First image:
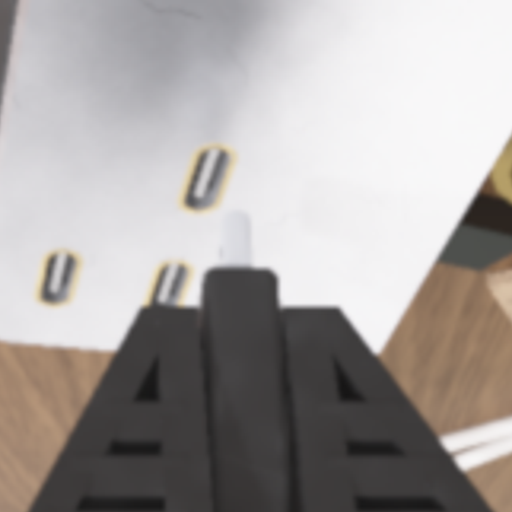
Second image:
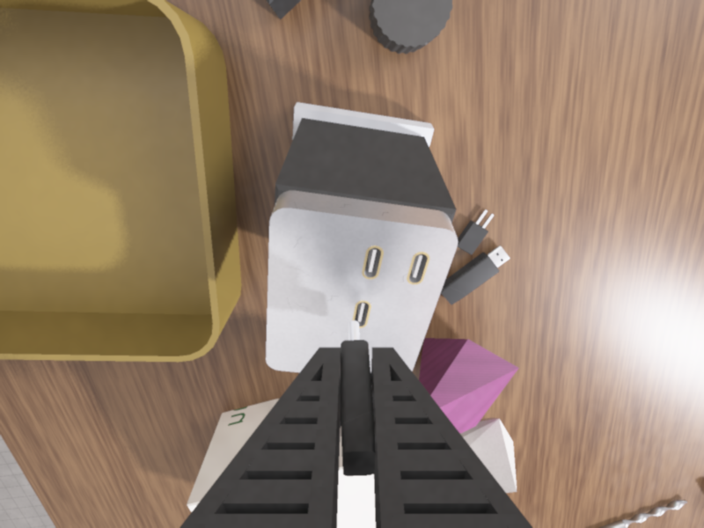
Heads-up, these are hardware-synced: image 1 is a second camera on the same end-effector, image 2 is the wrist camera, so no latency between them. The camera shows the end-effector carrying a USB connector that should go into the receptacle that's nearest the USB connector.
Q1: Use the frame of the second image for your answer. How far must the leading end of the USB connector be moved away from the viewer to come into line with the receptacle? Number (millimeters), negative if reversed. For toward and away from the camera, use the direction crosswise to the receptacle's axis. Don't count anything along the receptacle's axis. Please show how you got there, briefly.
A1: The second image: tip at [353, 331], receptacle at [361, 314]
The first image: tip at [232, 238], receptacle at [206, 180]
Let g be the gap along the axis, d the offset away from the second image's camera, and s the offset to the right in the second image
s ≈ -2.0 mm
In the second image it looks 4.2 mm out along the axis: 0.68 g + 0.73 d + 0.01 s = 4.2
In the first image it looks 5.4 mm out along the axis: 0.76 g - 0.64 d - 0.08 s = 5.4
Solving: g = 6.6 mm, d = -0.4 mm
Answer: +0.4
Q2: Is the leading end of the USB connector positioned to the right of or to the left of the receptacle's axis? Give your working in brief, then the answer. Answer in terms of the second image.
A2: Tip at [353, 331], receptacle at [361, 314]
Gap along the axis ≈ 6.5 mm
Pushed straight in, it lands at [353, 313]
Its miss has a component of 7.5 px to the left
Scale that way ≈ 3.76 px/mm
Offset = 7.5 / 3.76 = 2.0 mm
Answer: Left
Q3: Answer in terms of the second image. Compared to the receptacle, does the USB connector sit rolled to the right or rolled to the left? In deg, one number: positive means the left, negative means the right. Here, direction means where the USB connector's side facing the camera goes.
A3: +9
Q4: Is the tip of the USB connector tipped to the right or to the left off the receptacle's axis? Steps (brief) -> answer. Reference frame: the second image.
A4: Tip at [353, 331]
30 mm back along its center line: [357, 448]
If it were straight, that would be at [352, 445]
The difference has a component of 5.0 px to the right
At about 5.23 px/mm, that's 5.0 / 5.23 = 1.0 mm
Its back end leans asin(1.0 / 30) = 2° that way, so its tip points to the left
Answer: Left
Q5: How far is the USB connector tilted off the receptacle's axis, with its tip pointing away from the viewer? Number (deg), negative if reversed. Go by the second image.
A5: -2
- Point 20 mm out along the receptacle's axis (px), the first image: [219, 364]
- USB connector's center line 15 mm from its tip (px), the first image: [239, 378]
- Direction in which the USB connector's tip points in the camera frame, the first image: [0.03, -0.81, 0.58]
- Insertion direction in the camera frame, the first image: [0.00, -0.83, 0.55]
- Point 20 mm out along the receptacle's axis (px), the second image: [362, 375]
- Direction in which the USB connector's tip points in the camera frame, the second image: [-0.03, -0.61, 0.79]
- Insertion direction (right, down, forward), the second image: [0.00, -0.59, 0.81]
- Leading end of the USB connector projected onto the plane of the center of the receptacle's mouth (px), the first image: [228, 182]
